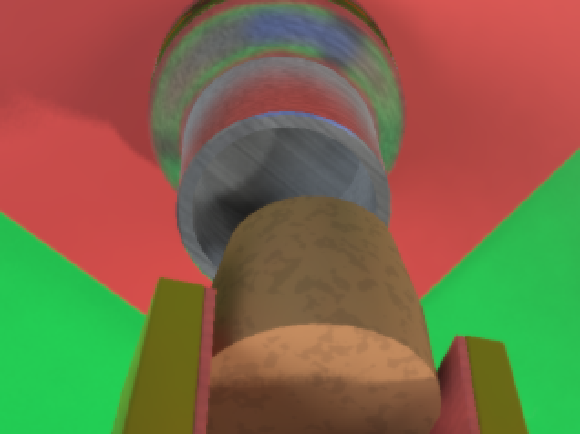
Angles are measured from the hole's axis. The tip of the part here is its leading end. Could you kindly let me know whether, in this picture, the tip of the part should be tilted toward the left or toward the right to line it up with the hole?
The tip should be tilted toward the left.
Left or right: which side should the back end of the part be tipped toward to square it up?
Right
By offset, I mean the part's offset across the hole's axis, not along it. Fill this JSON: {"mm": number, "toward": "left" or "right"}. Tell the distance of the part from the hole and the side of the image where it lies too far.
{"mm": 3, "toward": "right"}
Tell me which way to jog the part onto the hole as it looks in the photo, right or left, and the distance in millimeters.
Left, 3 millimeters
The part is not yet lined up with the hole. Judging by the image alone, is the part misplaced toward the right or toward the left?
Toward the right
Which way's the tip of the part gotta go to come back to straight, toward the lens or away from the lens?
Away
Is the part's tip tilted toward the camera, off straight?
Yes.
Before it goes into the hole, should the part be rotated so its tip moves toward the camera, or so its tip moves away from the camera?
It should be rotated so its tip moves away from the camera.
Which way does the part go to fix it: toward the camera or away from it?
Away from the camera, 6 mm.
